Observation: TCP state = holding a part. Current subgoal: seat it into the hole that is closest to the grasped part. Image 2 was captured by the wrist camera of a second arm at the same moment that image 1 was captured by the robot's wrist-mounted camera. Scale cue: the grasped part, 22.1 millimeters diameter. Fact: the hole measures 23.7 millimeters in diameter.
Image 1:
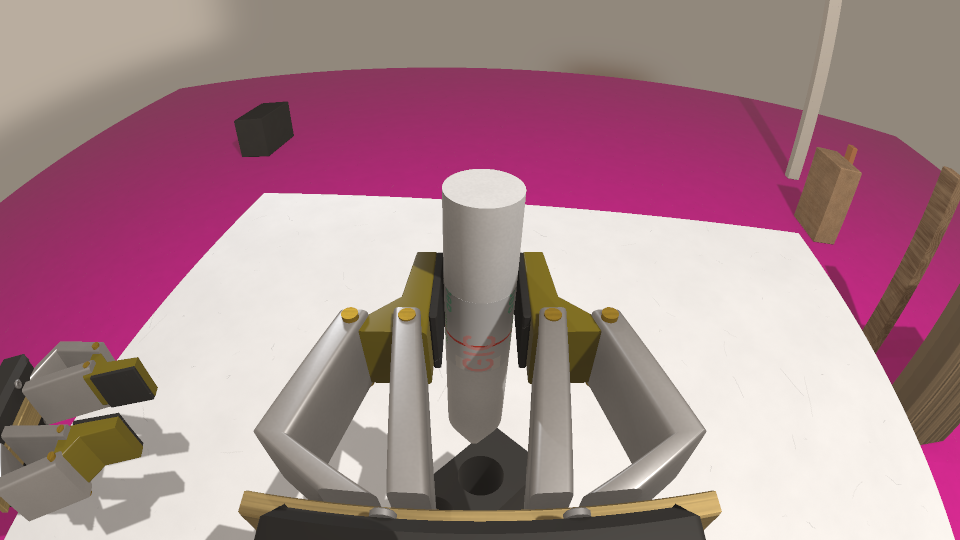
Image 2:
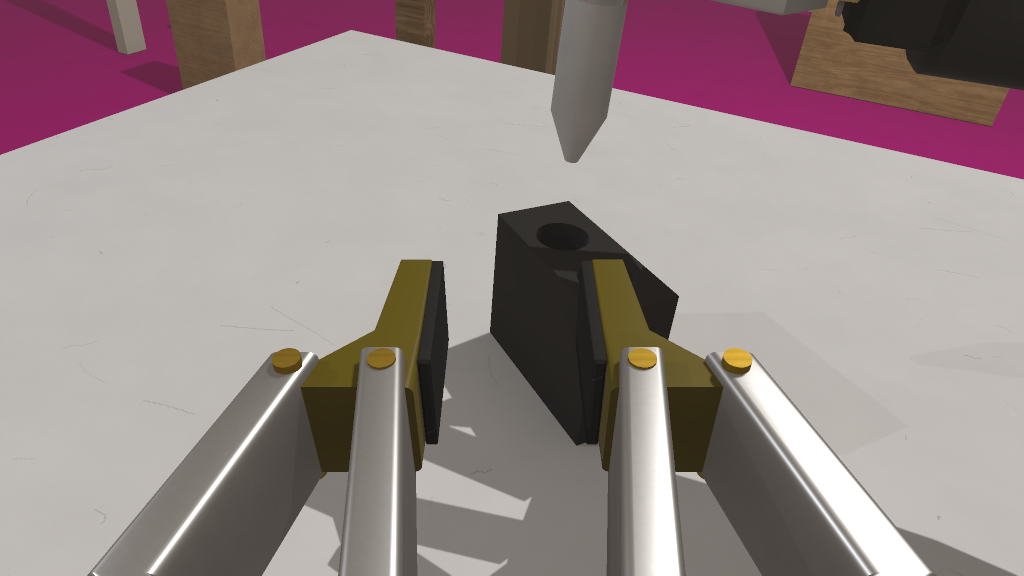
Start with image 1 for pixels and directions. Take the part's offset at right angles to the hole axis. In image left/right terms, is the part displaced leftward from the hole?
Yes

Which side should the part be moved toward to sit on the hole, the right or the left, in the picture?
right

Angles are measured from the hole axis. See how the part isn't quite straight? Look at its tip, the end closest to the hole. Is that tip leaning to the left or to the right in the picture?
Left

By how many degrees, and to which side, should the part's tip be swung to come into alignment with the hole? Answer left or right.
2 degrees, right
